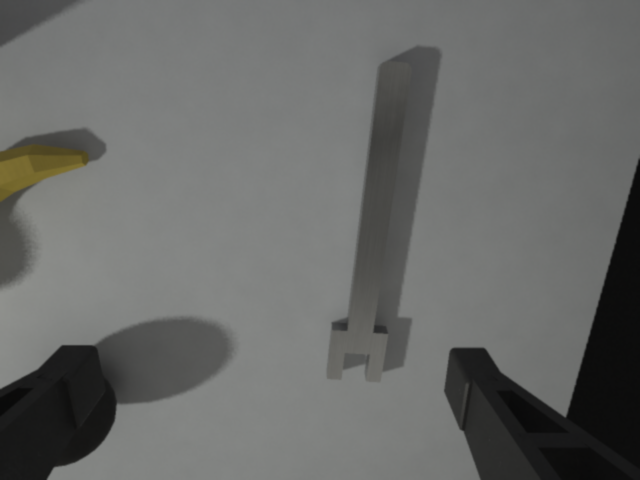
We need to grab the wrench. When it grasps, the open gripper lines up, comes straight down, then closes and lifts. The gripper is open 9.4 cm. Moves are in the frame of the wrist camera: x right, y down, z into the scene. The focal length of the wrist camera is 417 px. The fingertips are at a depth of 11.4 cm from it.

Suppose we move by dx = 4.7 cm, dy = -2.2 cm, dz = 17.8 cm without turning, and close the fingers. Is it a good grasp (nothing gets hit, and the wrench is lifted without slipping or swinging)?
Yes
